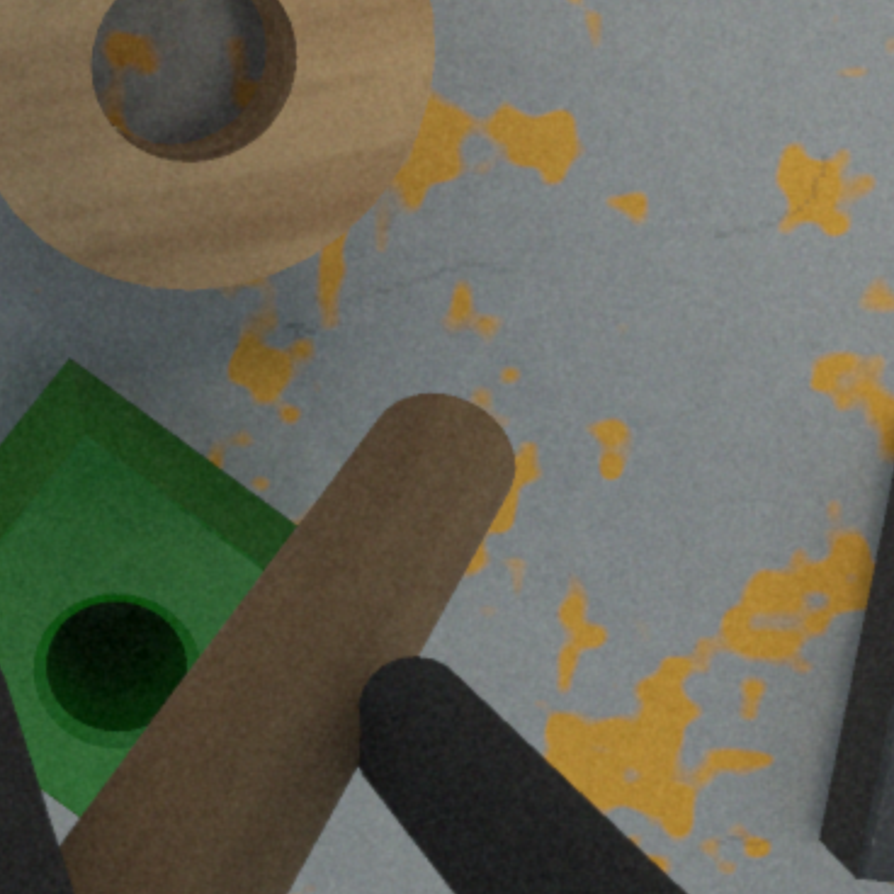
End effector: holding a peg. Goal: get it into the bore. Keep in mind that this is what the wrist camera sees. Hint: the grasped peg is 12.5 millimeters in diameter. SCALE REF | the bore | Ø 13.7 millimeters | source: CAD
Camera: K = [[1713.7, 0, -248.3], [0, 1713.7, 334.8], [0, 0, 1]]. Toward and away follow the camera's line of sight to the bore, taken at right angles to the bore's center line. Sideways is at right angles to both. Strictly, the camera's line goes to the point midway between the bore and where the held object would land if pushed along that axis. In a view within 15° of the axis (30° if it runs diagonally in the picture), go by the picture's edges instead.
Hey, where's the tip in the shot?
(440, 458)
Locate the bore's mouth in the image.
(116, 671)
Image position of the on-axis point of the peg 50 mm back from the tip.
(246, 758)
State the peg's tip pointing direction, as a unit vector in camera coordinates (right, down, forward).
[0.56, -0.35, 0.75]
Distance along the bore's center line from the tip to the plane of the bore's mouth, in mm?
6 mm
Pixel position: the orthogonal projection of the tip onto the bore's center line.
(121, 698)
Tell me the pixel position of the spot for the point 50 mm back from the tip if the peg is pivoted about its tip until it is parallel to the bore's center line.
(649, 682)
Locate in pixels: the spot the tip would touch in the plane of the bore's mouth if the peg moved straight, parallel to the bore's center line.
(422, 439)
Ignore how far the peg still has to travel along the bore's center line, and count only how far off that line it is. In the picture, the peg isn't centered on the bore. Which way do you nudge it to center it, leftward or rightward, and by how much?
Leftward, 35 mm
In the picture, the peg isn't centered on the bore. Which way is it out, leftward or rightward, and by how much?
Rightward, 35 mm
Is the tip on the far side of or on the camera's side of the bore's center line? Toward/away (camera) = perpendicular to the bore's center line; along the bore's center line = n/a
Camera's side
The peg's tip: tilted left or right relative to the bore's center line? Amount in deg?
Right, 29°
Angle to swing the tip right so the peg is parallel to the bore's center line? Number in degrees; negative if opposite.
-29
